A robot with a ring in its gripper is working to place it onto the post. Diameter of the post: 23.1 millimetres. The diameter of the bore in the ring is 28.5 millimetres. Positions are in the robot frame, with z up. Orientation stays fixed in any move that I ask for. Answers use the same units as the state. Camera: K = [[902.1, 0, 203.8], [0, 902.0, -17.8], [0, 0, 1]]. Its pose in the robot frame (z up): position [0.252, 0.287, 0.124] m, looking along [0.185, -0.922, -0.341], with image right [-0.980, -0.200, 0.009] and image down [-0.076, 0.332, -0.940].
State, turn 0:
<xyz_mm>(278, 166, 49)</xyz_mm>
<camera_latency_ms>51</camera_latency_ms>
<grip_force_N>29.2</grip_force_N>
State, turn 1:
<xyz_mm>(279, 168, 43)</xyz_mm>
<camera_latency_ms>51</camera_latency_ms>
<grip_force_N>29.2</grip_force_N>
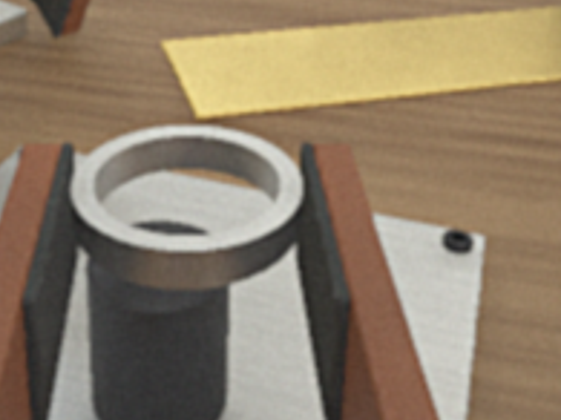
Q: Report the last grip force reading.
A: 29.2 N
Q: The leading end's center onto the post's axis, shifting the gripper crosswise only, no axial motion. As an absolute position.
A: (284, 167, 43)
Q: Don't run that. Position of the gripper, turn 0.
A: (278, 166, 49)
